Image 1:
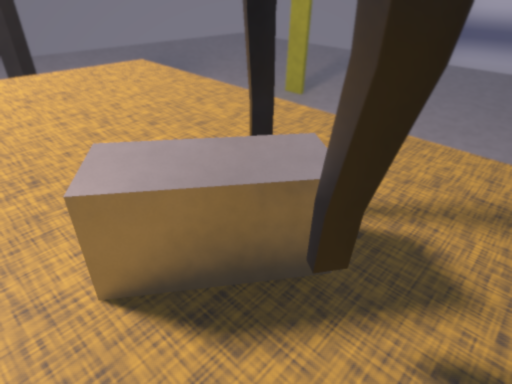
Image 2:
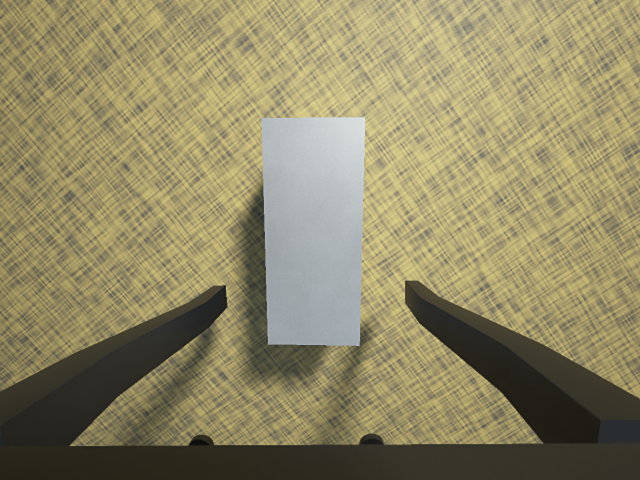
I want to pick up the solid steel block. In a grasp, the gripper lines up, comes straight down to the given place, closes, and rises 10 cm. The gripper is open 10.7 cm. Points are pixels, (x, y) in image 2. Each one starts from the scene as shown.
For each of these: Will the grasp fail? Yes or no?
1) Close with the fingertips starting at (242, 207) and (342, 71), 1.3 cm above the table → Yes
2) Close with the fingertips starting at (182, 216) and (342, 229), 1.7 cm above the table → Yes
